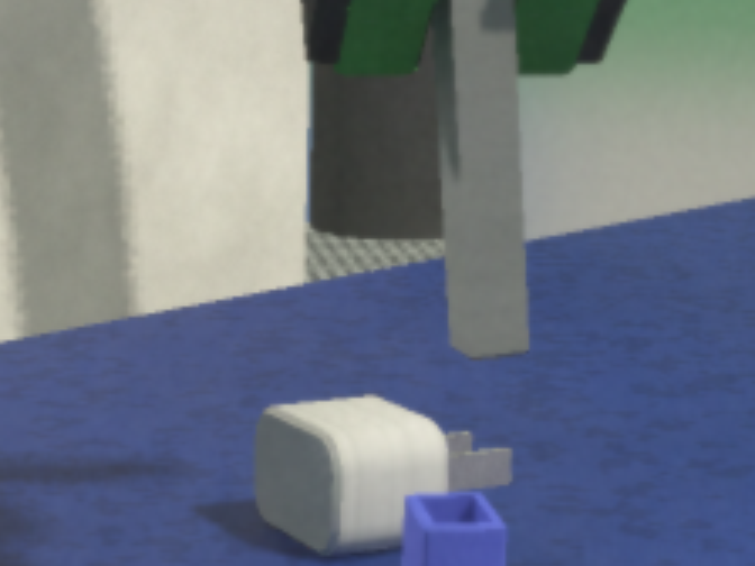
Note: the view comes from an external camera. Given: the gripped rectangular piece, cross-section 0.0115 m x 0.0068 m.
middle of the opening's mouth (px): (454, 509)
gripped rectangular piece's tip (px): (488, 352)
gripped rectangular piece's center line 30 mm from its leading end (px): (475, 79)
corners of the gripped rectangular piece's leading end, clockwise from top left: (455, 349), (503, 343), (524, 355), (473, 360)
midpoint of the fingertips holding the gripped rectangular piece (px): (470, 16)
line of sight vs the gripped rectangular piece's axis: 82°
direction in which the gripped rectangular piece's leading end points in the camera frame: [0.09, 0.94, 0.32]
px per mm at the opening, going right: 8.4
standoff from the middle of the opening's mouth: 18.8 mm
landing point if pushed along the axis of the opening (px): (479, 509)

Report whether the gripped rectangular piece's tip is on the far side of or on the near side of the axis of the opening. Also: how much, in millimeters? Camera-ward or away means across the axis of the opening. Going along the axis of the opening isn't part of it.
far side, 0.6 mm

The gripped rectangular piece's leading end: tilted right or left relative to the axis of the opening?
right

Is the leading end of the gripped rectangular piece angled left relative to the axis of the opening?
no

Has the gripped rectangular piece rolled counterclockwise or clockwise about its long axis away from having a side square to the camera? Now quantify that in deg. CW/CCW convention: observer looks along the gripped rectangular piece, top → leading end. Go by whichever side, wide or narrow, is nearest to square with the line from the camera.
counterclockwise, 12°

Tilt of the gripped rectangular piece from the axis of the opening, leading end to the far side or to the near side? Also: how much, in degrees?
near side, 3°

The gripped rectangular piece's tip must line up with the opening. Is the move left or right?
left

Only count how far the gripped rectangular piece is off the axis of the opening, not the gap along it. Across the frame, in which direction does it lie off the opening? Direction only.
right

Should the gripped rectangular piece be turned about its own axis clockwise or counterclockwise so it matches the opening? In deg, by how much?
clockwise, 1°
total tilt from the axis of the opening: 7°
